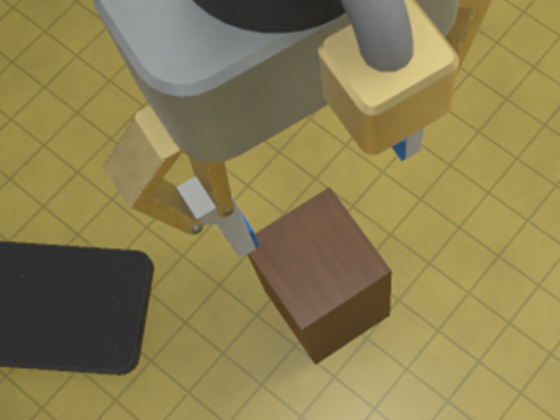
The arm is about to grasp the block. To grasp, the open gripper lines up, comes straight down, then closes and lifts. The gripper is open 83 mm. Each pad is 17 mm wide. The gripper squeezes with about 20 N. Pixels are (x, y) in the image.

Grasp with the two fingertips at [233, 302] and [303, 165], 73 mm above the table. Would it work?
No
